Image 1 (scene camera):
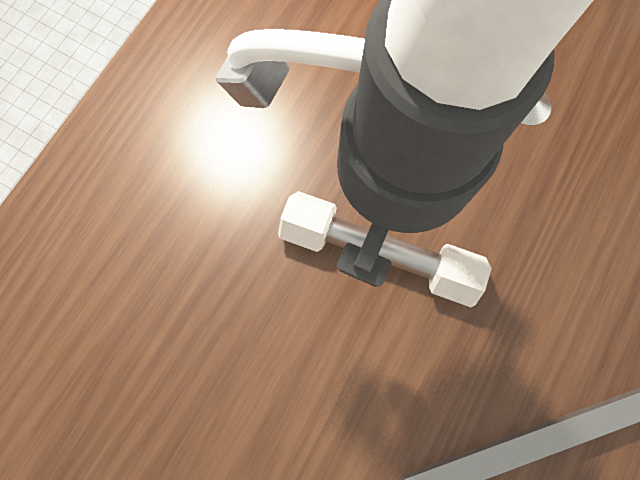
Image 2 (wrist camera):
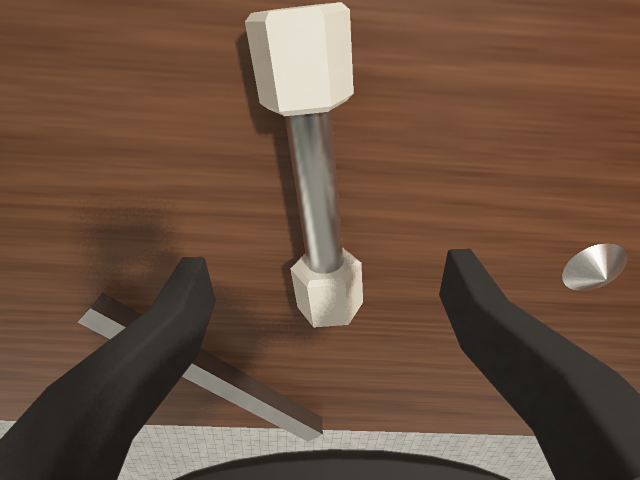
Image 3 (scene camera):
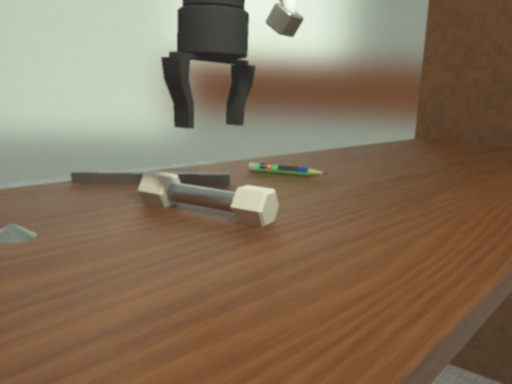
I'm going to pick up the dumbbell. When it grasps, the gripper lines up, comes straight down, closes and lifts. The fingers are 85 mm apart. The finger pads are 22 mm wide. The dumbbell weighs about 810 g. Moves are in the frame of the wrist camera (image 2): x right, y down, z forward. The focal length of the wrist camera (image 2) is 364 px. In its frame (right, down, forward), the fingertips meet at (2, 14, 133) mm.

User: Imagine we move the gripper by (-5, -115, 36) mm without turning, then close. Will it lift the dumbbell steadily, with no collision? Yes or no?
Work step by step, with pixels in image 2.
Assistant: Open fingertips: (223, 26) and (406, 18)
Their height above the table: 14 mm
Way in: clear.
The fingers overlap it by 27 mm from their tips.
Width at the pads: 47 mm
Once gripped, the pads press on it head-on.
Weight: about 810 g
Center of mass: (317, 193), 86 mm horizontally from the middle of where it's gripped
That's more twist than the pads can resist.
Answer: No

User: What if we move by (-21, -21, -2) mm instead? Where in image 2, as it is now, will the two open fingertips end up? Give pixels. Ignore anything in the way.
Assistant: (151, 222) and (386, 215)

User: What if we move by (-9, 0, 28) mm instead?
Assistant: (210, 272) and (401, 266)
